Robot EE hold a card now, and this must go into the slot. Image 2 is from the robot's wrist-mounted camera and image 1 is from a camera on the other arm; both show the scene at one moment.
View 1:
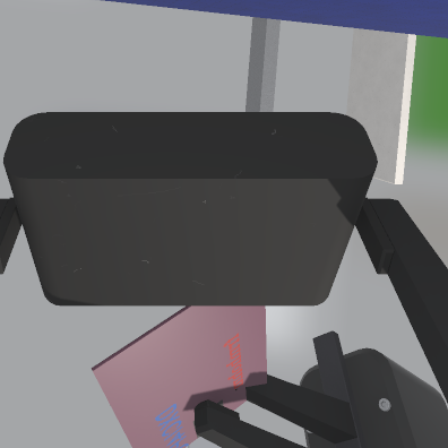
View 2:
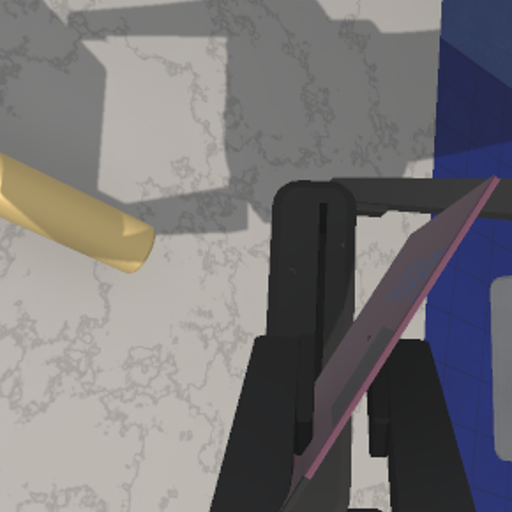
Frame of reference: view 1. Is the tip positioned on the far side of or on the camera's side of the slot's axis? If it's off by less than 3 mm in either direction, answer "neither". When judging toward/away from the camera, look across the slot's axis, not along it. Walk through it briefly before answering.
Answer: Tip at (183, 309), slot at (169, 283)
Gap along the axis ≈ 3.0 mm
Pushed straight in, it lands at (183, 303)
Its miss has a component of 19.6 px towards the camera
Scale that way ≈ 3.48 px/mm
Offset = 19.6 / 3.48 = 5.6 mm
Answer: camera's side

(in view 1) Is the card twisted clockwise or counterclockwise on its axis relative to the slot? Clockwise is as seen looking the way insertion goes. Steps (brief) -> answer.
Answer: Across its tip, its midline runs from (96, 366) to (259, 259)
Matched to the slot, that would run from (88, 315) to (280, 302)
So it's rolled about 32° clockwise
Answer: clockwise

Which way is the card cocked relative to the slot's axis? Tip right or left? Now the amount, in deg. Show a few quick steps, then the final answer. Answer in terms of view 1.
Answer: Tip at (183, 309)
50 mm back along its center line: (200, 387)
If it were straight, that would be at (181, 387)
The difference has a component of 19.3 px right
At about 3.06 px/mm, that's 19.3 / 3.06 = 6.3 mm
Its rear end leans asin(6.3 / 50) = 7° that way, so its tip points left
Answer: 7 deg left

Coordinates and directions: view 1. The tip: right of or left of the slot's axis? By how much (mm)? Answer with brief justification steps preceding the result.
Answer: Tip at (183, 309), slot at (169, 283)
Gap along the axis ≈ 3.0 mm
Pushed straight in, it lands at (183, 303)
Its miss has a component of 13.8 px right
Scale that way ≈ 3.77 px/mm
Offset = 13.8 / 3.77 = 3.7 mm
Answer: 3.7 mm right

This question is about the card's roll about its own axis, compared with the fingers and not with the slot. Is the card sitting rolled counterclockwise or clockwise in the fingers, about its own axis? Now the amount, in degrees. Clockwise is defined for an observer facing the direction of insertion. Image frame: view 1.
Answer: 32 deg clockwise
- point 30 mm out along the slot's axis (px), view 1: (170, 336)
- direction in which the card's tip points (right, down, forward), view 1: [-0.13, -0.76, -0.64]
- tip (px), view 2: (345, 339)
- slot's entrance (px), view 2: (319, 323)
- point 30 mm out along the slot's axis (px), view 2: (319, 307)
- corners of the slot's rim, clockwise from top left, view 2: (319, 205), (327, 206), (319, 450), (311, 450)
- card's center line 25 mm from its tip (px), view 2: (349, 345)
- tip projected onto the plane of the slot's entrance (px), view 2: (344, 340)
